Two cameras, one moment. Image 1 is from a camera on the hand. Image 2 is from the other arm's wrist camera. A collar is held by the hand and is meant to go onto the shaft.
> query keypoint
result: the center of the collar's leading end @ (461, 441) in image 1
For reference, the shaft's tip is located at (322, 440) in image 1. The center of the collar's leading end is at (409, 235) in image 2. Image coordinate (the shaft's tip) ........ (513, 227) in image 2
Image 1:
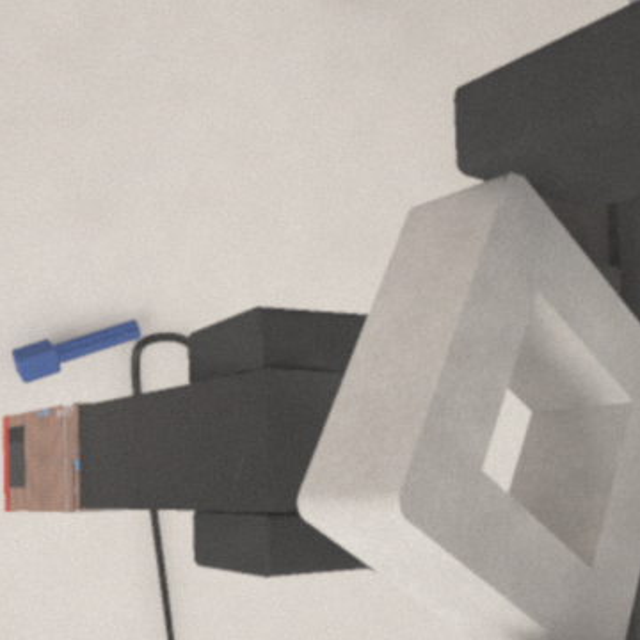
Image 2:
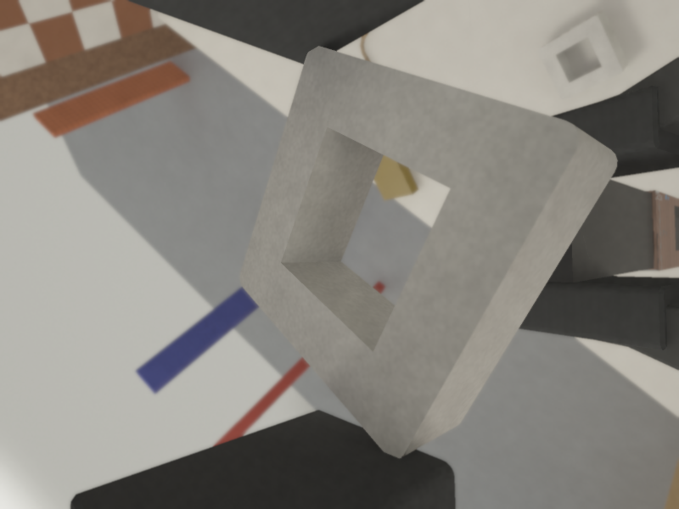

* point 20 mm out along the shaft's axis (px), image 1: (423, 431)
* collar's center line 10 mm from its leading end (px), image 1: (534, 435)
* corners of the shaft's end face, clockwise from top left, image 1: (266, 368), (369, 374), (374, 506), (270, 512)
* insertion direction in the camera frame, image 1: [-0.56, 0.04, 0.82]
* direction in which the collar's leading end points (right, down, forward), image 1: [-0.60, 0.06, 0.80]
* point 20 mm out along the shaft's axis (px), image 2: (458, 224)
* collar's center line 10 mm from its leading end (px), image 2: (367, 233)
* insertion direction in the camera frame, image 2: [0.75, -0.01, 0.66]
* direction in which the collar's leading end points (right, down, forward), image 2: [0.72, 0.00, 0.69]
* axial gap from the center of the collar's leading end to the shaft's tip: 29 mm
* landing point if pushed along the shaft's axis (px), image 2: (497, 237)
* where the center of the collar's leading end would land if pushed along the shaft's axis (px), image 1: (306, 451)

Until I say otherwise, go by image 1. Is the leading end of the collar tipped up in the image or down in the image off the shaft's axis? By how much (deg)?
down, 1°

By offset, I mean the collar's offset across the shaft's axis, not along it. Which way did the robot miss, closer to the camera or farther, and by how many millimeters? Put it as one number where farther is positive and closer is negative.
-3 mm

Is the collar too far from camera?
No

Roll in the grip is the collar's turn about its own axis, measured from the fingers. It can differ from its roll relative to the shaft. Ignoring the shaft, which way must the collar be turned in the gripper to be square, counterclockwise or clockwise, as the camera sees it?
It must be turned counterclockwise in the gripper.

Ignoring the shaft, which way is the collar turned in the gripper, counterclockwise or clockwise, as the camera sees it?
It's turned clockwise in the gripper.

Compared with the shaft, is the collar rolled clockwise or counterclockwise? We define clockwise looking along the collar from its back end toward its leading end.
clockwise

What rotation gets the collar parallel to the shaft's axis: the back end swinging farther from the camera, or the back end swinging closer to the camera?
closer

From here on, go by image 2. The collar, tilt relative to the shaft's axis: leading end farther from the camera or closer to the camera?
farther
